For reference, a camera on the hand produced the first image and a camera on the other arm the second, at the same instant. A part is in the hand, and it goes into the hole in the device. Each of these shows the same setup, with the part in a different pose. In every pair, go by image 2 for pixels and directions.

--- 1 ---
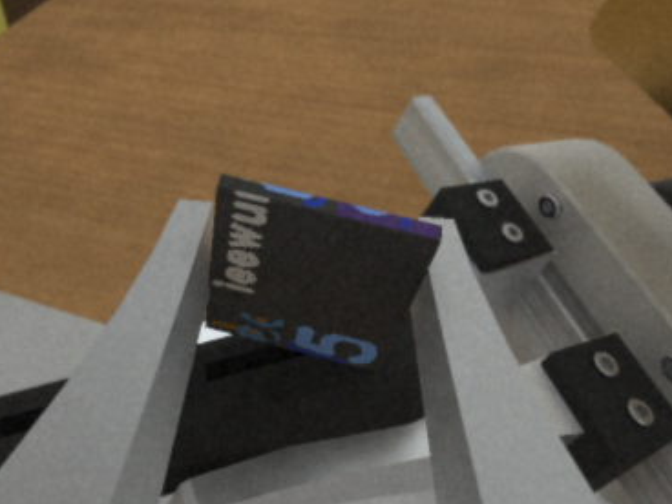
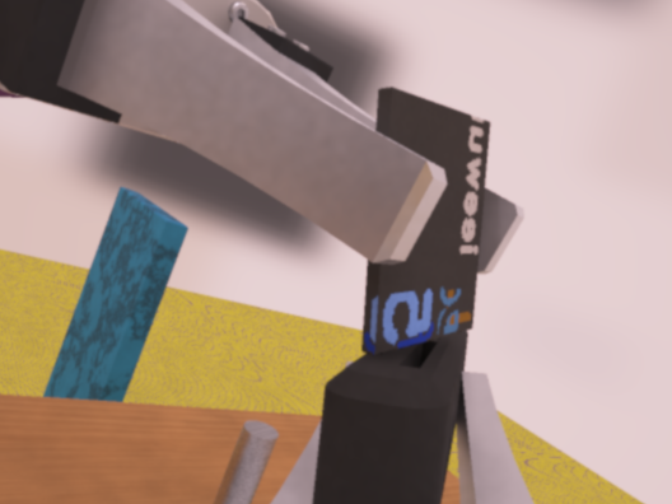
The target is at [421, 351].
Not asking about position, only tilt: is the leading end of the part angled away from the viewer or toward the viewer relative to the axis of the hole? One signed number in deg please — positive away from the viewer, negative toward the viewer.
+6
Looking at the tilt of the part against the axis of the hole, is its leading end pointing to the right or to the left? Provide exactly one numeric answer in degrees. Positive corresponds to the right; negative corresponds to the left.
+2

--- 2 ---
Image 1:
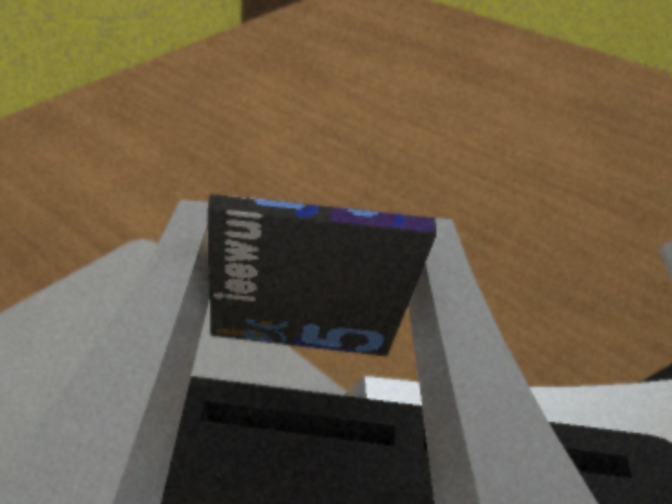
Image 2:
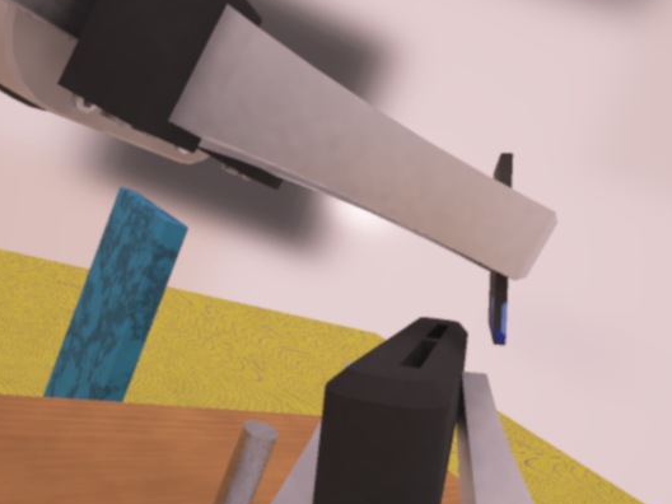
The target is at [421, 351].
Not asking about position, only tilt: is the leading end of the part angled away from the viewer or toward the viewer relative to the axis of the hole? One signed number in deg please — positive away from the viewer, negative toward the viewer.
+3
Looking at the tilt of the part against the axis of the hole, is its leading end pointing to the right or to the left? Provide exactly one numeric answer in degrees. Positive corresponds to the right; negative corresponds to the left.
+4
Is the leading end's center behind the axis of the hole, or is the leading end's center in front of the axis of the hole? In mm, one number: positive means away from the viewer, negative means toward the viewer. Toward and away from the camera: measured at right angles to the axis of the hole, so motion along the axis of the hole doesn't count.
+29

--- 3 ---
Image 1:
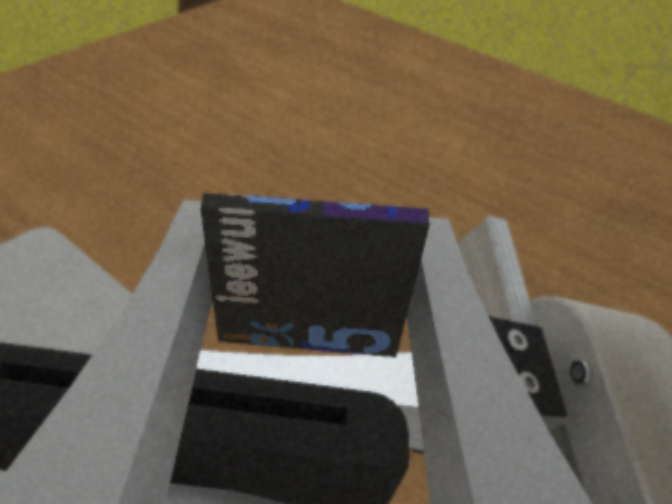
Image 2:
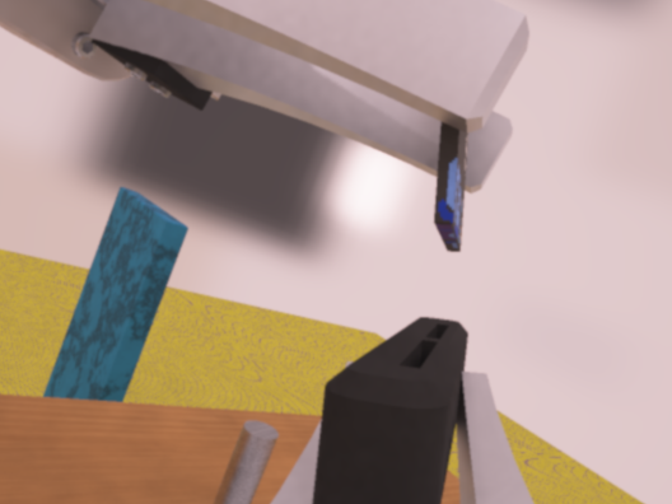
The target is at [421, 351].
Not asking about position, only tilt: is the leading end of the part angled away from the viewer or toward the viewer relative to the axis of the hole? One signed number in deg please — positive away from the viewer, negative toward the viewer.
-5
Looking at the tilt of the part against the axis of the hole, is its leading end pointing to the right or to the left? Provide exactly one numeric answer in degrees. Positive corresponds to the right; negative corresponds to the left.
+2
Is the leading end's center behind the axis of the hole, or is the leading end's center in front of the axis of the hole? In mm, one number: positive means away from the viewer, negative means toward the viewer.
-4

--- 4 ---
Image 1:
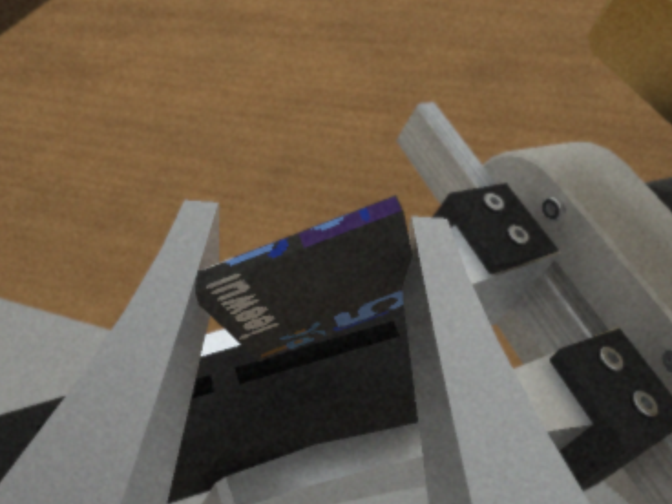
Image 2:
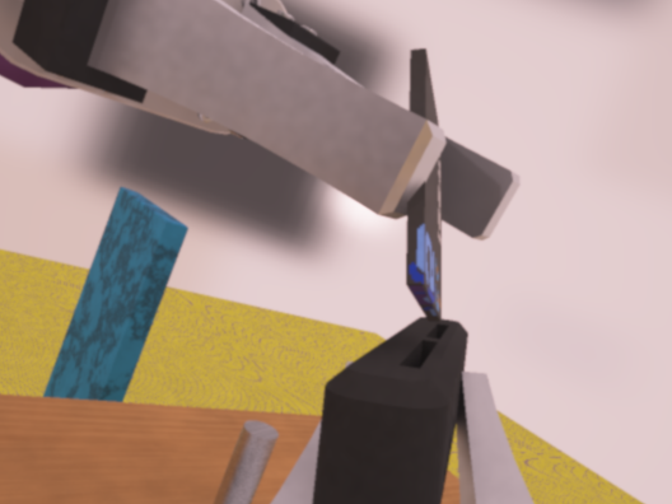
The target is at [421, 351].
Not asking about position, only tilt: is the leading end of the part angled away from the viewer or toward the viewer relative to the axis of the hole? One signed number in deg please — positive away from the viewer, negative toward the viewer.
-16
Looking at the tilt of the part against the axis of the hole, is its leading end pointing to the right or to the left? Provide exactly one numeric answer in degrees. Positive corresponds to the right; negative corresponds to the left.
+6
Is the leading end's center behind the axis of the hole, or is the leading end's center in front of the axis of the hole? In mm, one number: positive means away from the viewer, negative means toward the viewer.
-3

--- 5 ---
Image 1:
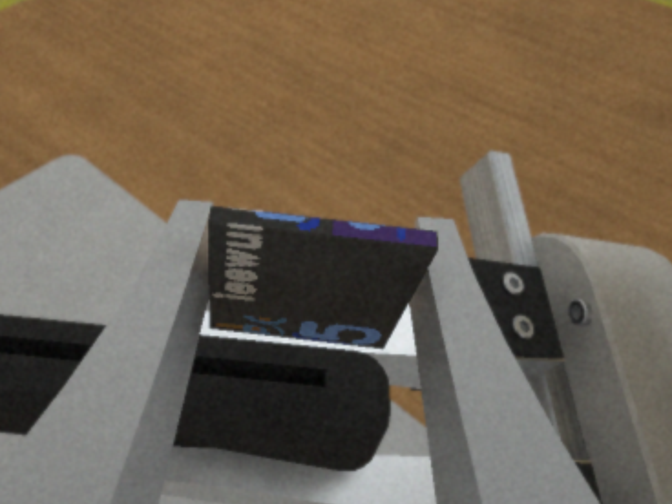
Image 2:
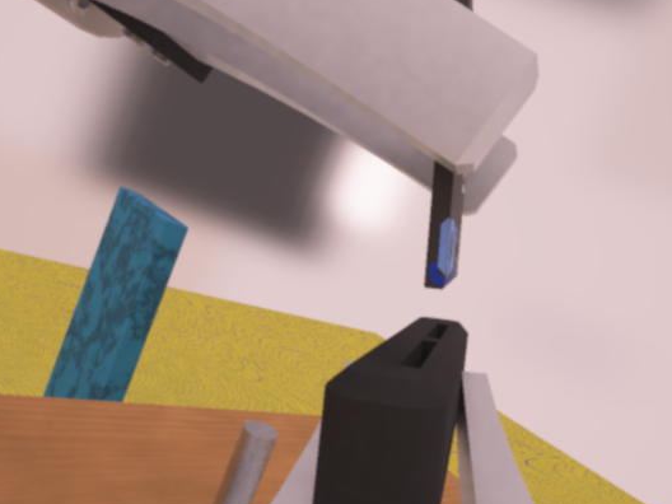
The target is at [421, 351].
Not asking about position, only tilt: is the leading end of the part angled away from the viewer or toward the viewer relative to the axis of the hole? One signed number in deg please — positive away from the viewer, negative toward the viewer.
+3
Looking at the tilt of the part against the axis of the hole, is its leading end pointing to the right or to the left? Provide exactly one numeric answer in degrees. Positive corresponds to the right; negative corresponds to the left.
+1
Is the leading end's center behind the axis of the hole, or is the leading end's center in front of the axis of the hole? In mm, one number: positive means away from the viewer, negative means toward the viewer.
-7

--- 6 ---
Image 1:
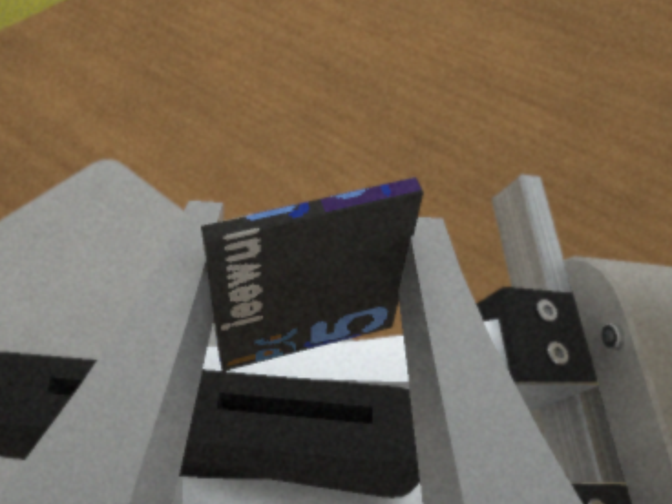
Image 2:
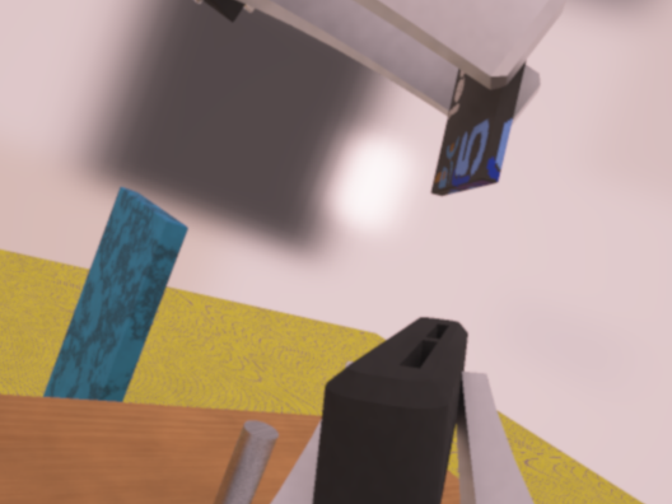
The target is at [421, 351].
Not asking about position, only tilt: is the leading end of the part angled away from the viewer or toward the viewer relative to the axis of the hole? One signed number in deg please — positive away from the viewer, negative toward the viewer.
+1
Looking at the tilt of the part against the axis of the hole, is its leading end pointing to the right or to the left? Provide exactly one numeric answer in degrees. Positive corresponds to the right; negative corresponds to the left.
-7
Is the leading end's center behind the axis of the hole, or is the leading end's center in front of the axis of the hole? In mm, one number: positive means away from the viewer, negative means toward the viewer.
-2
